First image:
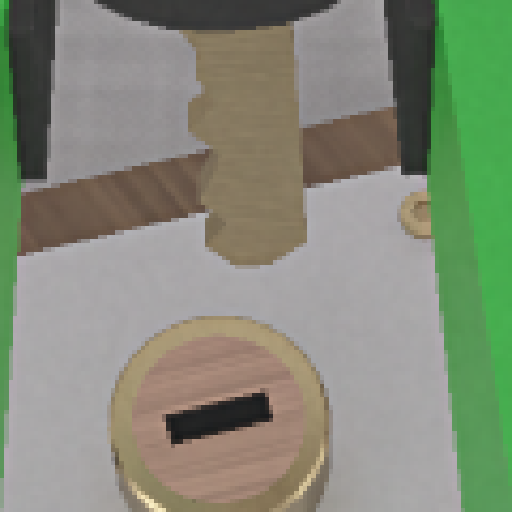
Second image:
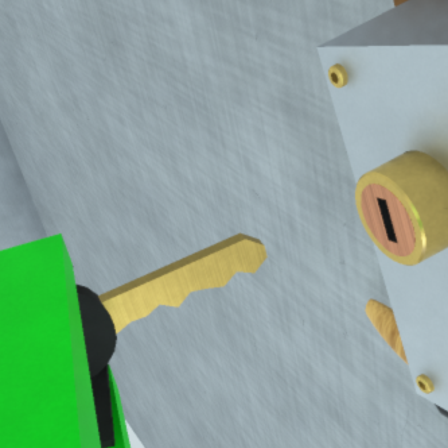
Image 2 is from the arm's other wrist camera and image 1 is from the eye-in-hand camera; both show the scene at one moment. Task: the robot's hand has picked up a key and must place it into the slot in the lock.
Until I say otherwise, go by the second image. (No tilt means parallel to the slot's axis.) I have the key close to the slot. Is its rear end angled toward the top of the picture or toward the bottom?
Top

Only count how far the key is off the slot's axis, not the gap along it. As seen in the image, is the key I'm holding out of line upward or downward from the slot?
upward

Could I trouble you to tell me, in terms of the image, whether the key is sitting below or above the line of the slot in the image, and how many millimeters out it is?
Above, 6.1 mm

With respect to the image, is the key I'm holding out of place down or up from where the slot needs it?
up

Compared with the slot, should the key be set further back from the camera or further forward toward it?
Further forward

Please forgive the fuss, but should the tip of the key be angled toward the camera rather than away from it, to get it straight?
No

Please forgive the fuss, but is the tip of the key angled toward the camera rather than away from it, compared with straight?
Yes
